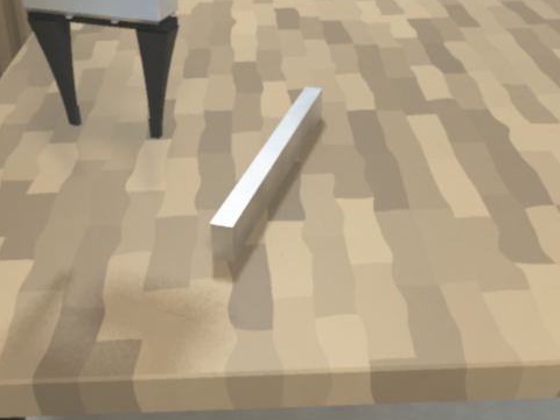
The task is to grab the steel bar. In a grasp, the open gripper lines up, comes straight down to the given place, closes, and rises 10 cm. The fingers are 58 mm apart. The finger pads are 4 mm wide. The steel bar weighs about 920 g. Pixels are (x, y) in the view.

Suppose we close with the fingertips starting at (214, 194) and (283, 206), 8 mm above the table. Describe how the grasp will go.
It swings in the fingers, since they grip too far from its center of mass.
